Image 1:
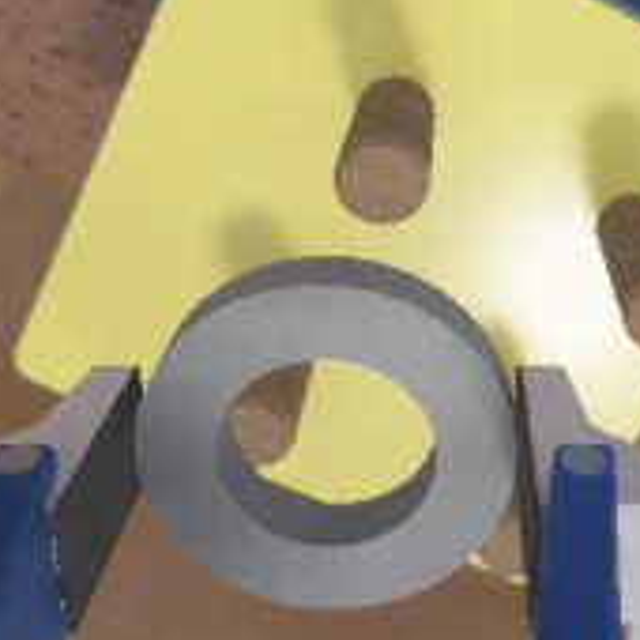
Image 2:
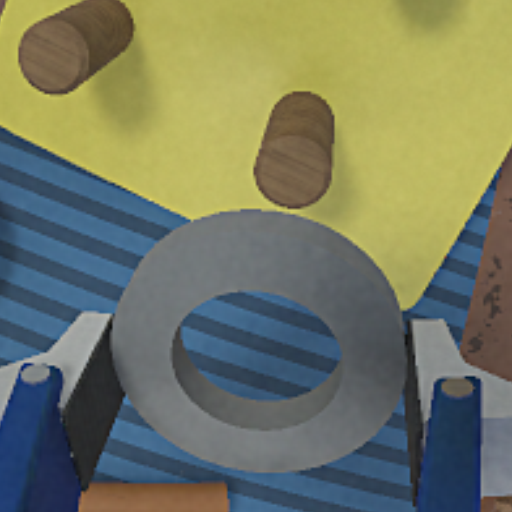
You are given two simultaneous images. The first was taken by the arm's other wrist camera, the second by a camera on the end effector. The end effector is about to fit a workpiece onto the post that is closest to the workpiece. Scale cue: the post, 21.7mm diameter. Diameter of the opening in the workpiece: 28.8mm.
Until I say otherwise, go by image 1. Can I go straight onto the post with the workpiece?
Yes. It's lined up and straight, so guide it straight on.

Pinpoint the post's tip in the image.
(381, 183)

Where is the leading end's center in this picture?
(334, 417)

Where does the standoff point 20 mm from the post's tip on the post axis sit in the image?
(372, 221)

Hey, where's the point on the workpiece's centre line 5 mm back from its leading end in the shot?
(329, 439)

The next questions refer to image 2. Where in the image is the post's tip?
(292, 175)

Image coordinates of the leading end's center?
(261, 337)

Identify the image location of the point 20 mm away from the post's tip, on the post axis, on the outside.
(286, 204)

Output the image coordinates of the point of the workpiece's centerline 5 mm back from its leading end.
(258, 353)

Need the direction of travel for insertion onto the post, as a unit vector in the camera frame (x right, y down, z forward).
[-0.01, -0.29, 0.96]

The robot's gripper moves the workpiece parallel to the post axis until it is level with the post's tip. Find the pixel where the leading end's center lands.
(292, 171)

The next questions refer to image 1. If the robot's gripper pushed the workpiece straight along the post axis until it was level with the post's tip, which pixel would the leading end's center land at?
(381, 189)
